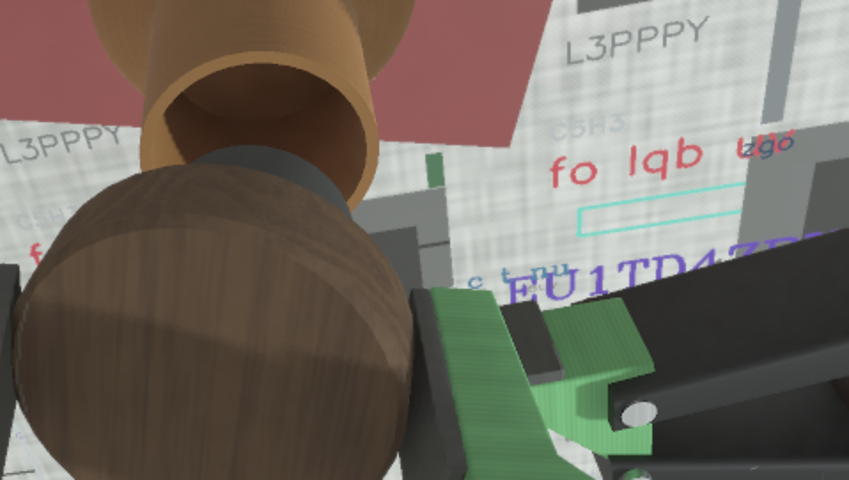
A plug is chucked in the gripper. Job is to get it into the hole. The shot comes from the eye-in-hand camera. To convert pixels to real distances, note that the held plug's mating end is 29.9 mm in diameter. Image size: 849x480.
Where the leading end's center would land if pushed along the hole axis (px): (253, 149)

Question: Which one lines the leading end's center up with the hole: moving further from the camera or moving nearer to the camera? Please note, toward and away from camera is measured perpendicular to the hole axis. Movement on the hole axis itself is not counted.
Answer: Further

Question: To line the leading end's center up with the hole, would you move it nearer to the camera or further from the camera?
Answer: Further
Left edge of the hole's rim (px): (152, 163)
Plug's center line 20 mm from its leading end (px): (225, 323)

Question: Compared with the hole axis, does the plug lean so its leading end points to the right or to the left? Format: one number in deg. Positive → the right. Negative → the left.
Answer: 11

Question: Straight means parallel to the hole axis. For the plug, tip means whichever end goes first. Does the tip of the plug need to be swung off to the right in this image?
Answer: No.
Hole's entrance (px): (258, 157)

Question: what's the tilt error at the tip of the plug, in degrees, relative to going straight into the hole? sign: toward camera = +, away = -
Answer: -9°

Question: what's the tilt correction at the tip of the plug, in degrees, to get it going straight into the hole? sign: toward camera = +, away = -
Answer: +9°
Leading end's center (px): (256, 234)
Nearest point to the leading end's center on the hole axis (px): (262, 243)
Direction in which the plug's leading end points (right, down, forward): [0.21, -0.54, 0.81]
